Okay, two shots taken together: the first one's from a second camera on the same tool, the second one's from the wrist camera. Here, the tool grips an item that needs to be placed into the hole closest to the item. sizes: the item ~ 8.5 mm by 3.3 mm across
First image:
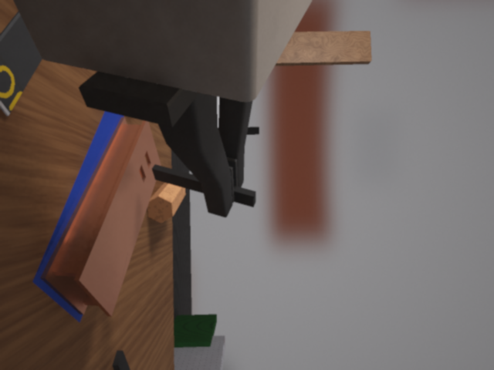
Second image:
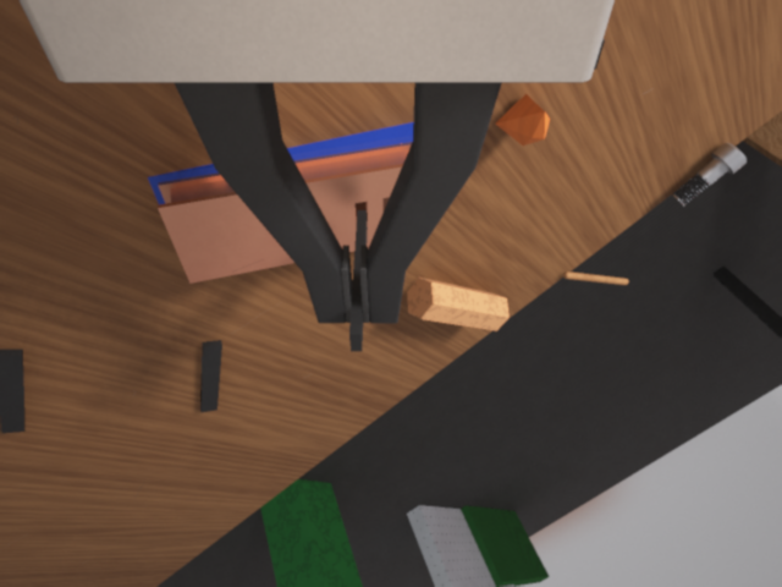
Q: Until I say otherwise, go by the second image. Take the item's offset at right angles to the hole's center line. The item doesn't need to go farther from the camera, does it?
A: Yes, it does.

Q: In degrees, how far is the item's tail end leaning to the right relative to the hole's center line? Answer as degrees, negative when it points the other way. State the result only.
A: -15.5

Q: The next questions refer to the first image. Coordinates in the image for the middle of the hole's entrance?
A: (142, 173)

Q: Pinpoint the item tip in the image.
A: (155, 172)

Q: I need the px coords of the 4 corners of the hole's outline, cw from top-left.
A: (141, 164), (145, 176), (143, 183), (139, 170)

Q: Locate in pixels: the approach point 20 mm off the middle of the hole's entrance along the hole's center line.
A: (179, 175)

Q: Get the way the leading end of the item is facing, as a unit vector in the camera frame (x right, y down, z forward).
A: [-0.94, -0.25, 0.22]

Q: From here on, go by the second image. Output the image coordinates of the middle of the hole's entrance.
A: (361, 212)

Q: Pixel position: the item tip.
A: (362, 219)

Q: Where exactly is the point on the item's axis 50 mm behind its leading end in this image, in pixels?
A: (356, 331)

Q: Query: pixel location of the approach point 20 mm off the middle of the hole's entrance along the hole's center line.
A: (375, 248)

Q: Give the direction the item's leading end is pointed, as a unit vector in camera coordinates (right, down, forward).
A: [0.00, -0.76, 0.65]

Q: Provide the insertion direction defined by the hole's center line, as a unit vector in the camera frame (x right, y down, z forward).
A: [-0.27, -0.72, 0.63]

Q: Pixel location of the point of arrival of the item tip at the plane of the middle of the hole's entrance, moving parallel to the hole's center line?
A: (357, 206)

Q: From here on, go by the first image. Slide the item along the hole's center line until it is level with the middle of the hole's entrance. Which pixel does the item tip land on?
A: (140, 171)
